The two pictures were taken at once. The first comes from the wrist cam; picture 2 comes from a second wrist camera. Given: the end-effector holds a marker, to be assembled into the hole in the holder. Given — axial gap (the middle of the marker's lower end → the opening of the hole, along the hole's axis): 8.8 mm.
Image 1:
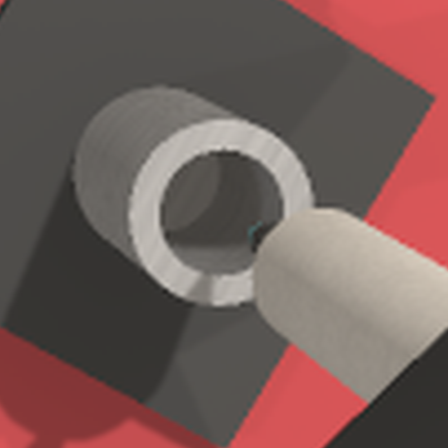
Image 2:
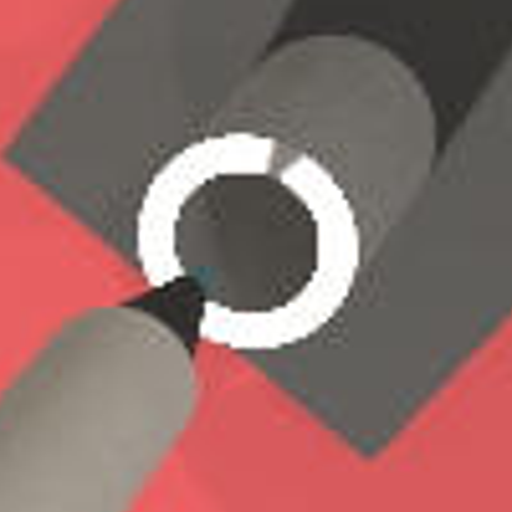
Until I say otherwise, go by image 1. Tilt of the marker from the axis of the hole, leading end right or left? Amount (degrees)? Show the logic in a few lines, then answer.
Leading end at [253, 232]
50 mm back along its center line: [402, 332]
If it were straight, that would be at [408, 331]
The difference has a component of 5.4 px left
At about 12.08 px/mm, that's 5.4 / 12.08 = 0.4 mm
Its rear end leans asin(0.4 / 50) = 0° that way
Answer: 0°
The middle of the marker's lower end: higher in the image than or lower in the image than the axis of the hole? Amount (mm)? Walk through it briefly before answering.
Leading end at [253, 232], hole at [222, 213]
Gap along the axis ≈ 8.8 mm
Pushed straight in, it lands at [231, 218]
Its miss has a component of 5.4 px down in the image
Scale that way ≈ 9.89 px/mm
Offset = 5.4 / 9.89 = 0.5 mm
Answer: 0.5 mm lower
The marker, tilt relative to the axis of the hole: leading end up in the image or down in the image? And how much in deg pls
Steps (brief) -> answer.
Leading end at [253, 232]
50 mm back along its center line: [402, 332]
If it were straight, that would be at [408, 331]
The difference has a component of 0.5 px down in the image
At about 12.34 px/mm, that's 0.5 / 12.34 = 0.0 mm
Its rear end leans asin(0.0 / 50) = 0° that way
Answer: 0°
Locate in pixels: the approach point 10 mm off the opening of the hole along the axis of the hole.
[246, 228]
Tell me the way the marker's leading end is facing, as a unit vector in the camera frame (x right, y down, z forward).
[-0.33, -0.19, 0.92]
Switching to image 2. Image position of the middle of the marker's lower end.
[206, 271]
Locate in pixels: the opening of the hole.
[246, 243]
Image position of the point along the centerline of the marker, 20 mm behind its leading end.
[135, 360]
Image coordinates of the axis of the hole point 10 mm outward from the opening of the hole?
[213, 284]
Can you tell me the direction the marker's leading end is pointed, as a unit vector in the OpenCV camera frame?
[0.41, -0.45, 0.79]
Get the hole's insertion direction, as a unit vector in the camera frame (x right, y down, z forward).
[0.42, -0.45, 0.79]
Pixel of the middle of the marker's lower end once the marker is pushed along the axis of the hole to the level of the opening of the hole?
[235, 235]
